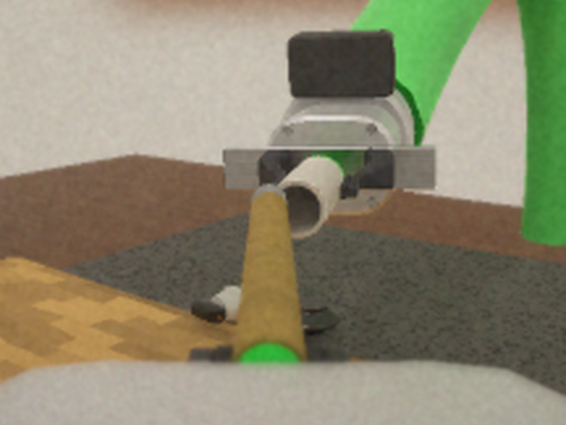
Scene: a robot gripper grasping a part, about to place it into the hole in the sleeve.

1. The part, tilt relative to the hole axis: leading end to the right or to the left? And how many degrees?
left, 12°

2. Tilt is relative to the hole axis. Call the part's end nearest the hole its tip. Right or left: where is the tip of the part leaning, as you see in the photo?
left

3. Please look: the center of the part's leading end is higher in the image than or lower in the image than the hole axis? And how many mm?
higher, 2.7 mm

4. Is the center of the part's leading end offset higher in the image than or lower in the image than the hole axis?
higher

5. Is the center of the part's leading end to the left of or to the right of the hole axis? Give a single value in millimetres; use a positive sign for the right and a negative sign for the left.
-8.3

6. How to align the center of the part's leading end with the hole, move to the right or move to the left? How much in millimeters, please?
right, 8.3 mm

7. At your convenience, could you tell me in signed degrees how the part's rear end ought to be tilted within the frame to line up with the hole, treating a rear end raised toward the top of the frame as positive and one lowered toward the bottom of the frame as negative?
-2°
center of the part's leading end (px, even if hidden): (269, 200)
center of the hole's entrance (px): (296, 209)
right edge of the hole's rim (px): (321, 210)
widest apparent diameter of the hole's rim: 50 px
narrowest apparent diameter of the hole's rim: 47 px
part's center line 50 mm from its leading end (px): (269, 237)
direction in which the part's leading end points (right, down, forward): [-0.01, -0.12, 0.99]

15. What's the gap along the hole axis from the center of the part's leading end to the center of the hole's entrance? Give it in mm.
Unclear from this far: roughly 0 to 12 mm. A closer look would help.
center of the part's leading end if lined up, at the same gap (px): (296, 210)
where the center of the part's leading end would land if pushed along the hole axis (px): (270, 199)
